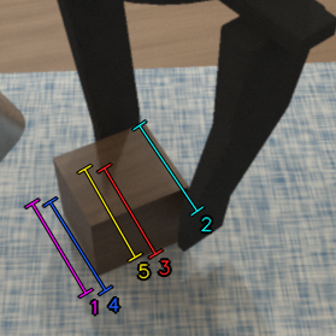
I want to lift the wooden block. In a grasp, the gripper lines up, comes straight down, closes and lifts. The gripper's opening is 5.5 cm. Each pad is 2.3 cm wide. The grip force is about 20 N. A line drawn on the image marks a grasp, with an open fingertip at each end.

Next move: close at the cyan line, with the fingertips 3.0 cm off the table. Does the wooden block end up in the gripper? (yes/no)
yes
